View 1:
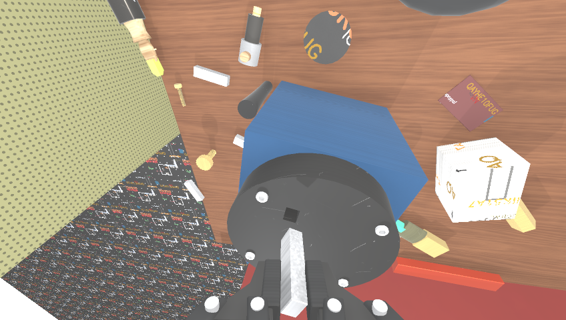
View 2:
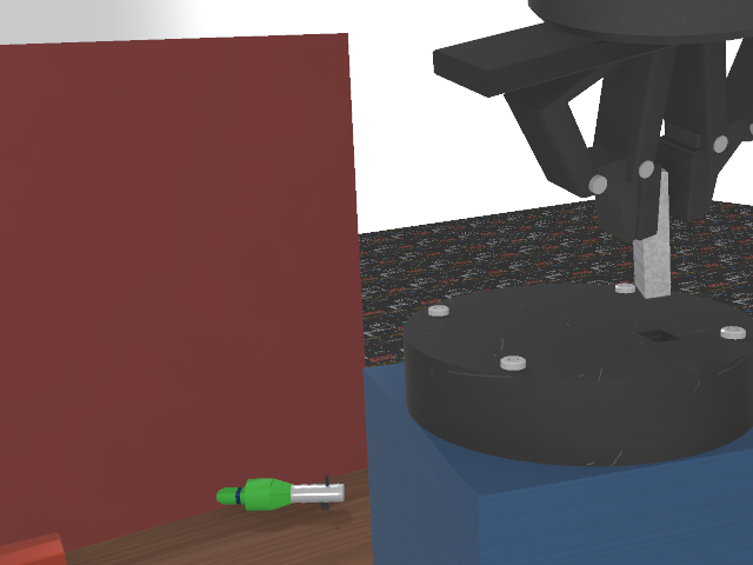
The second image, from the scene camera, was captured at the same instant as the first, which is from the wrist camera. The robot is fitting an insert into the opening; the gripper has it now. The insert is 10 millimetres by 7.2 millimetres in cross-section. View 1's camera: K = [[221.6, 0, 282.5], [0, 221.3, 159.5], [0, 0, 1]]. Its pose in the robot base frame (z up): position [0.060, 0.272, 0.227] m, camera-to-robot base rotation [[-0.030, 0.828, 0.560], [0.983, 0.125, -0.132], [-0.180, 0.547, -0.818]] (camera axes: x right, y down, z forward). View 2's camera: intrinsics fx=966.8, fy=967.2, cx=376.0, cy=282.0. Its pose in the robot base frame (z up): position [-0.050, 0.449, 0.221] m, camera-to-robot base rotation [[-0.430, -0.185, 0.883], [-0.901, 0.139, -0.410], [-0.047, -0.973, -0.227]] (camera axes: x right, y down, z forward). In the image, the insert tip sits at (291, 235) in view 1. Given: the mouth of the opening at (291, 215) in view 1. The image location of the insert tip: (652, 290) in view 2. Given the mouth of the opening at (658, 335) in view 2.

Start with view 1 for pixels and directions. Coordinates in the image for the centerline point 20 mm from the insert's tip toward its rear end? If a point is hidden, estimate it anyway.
(292, 270)

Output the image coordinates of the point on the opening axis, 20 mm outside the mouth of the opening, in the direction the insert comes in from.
(285, 245)

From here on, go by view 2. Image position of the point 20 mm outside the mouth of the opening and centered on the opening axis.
(659, 268)

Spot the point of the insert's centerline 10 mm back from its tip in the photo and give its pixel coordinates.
(651, 258)

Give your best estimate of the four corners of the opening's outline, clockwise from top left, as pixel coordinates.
(636, 332), (660, 329), (681, 339), (656, 342)

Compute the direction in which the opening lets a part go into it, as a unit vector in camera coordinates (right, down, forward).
[0.05, 0.97, 0.23]

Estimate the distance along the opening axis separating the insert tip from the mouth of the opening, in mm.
13.7 mm

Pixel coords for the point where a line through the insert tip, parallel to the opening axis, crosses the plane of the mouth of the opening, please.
(651, 336)

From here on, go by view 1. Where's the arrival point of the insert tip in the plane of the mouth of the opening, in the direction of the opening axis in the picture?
(294, 216)

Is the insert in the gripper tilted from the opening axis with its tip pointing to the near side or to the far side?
Far side

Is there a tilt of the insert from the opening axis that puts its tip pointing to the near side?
No

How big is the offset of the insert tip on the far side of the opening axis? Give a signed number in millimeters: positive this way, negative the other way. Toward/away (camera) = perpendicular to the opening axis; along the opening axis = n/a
0.2

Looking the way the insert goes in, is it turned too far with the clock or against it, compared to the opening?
With it

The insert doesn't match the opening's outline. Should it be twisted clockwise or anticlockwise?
anticlockwise

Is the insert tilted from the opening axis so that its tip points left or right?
Left

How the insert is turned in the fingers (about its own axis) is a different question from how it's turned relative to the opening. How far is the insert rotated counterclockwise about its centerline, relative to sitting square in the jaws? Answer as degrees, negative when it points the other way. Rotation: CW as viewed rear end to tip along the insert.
-25

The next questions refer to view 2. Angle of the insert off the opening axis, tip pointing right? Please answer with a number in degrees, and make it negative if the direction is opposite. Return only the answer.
2

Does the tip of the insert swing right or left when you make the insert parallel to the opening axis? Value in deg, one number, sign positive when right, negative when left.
-2
